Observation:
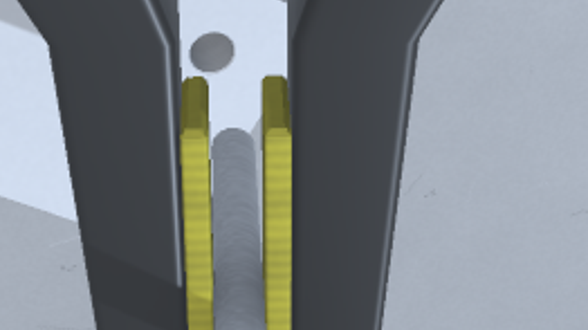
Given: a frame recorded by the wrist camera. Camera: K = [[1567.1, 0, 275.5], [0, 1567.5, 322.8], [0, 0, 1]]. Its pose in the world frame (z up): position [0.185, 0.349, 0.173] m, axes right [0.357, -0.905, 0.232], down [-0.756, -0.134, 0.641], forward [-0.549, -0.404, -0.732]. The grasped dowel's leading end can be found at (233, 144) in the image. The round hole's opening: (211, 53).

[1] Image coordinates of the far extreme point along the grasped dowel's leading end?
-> (237, 158)
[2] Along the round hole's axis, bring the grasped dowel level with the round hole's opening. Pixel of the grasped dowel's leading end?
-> (208, 79)
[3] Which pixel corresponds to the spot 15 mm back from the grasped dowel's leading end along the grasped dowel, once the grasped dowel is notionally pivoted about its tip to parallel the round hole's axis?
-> (268, 237)
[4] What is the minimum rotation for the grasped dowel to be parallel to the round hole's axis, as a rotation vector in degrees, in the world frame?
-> [13, -2, 0]
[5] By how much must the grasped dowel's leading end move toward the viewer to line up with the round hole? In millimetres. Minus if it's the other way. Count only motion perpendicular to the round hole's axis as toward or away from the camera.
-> 3
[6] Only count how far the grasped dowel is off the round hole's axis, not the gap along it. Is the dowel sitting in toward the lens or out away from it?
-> out
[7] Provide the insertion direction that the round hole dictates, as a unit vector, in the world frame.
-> [0.00, 0.00, -1.00]
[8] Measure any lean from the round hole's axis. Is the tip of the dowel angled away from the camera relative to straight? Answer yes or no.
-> yes
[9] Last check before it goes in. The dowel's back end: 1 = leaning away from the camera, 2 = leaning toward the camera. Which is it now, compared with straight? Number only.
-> 2
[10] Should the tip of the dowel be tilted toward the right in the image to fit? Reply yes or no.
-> no
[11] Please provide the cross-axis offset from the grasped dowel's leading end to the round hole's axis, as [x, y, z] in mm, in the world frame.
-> [3.0, 0.7, 0.0]
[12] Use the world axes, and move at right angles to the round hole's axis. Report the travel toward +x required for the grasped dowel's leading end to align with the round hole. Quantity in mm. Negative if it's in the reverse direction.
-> 3
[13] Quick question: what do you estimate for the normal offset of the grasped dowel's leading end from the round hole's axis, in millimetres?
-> 3
